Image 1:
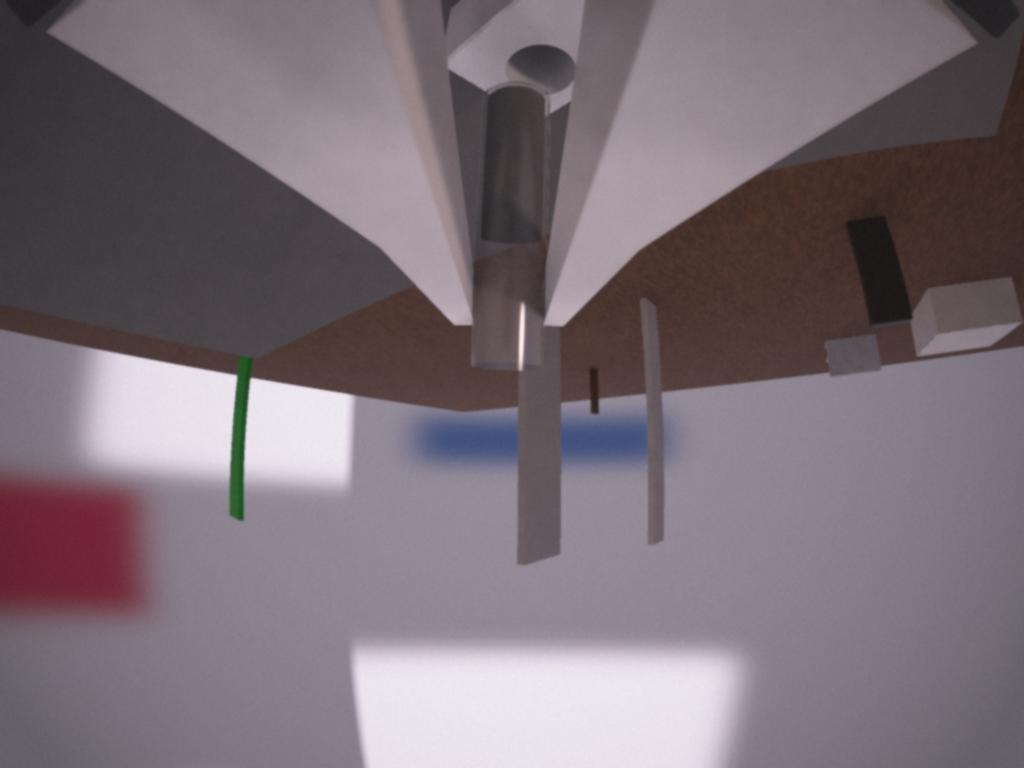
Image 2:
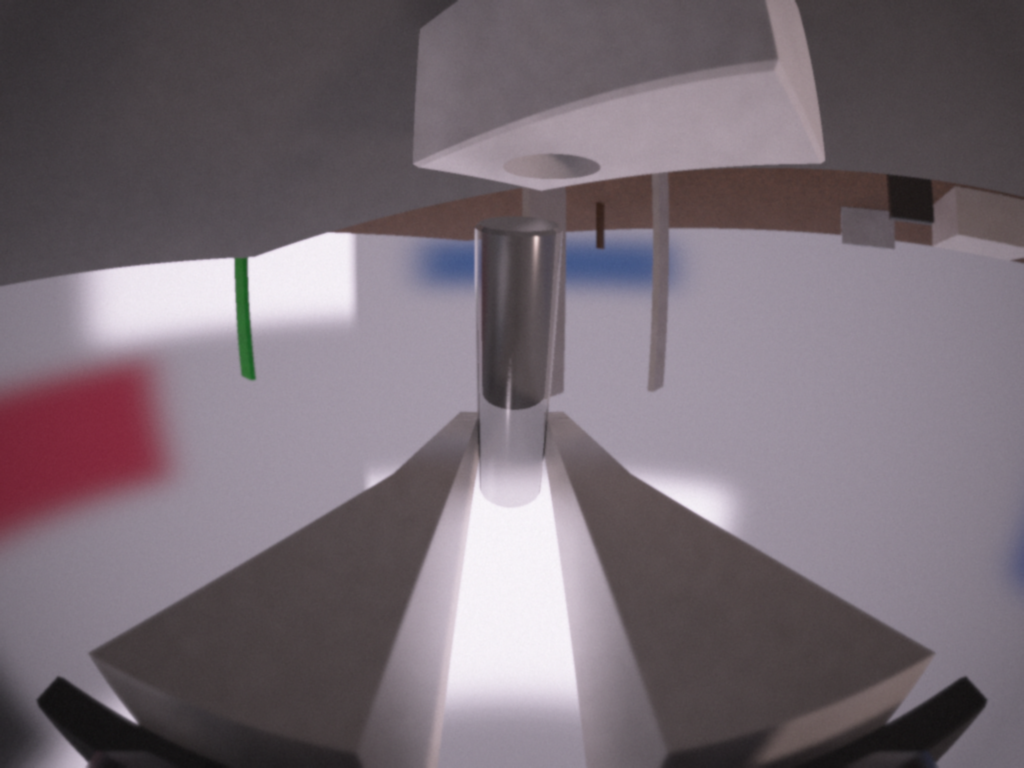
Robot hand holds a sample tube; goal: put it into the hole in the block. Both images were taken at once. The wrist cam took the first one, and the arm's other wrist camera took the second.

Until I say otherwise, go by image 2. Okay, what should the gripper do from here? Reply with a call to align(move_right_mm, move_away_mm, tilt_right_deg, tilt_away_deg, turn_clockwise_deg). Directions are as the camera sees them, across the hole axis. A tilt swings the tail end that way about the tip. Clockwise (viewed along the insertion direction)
align(7.8, 0.7, 2, -19, 0)
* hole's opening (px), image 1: (540, 71)
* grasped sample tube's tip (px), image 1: (516, 95)
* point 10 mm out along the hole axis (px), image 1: (541, 89)
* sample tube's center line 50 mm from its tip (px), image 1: (510, 247)
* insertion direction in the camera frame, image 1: [0.01, -0.98, 0.18]
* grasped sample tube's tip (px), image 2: (519, 223)
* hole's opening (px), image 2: (551, 167)
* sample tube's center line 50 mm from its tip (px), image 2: (513, 399)
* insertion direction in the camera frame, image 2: [0.00, -0.97, -0.22]
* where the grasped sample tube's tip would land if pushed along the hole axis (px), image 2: (518, 166)
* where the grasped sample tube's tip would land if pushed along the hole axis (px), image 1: (516, 69)
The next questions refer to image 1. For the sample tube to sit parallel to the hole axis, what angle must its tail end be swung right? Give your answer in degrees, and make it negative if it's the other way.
3
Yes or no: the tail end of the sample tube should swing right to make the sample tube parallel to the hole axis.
yes
